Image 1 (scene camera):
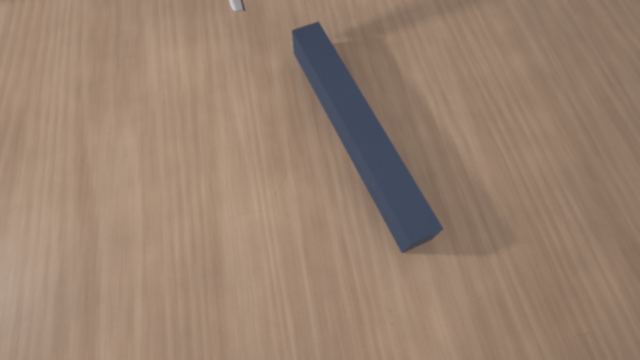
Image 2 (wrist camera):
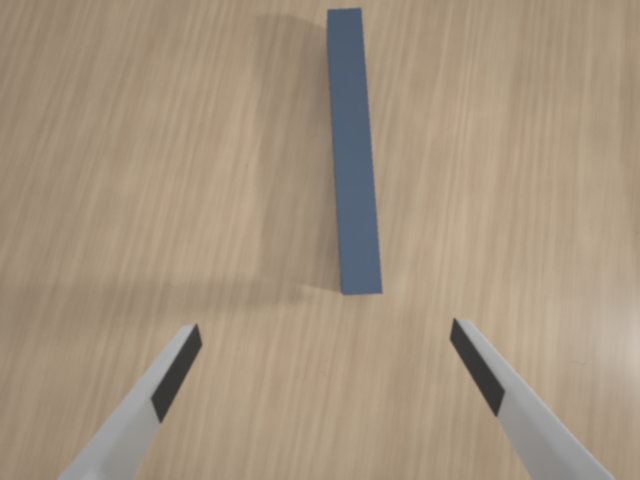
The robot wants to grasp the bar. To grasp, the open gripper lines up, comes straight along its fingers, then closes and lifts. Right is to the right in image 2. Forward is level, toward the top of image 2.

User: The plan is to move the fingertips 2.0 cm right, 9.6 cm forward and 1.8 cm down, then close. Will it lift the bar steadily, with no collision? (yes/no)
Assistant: yes
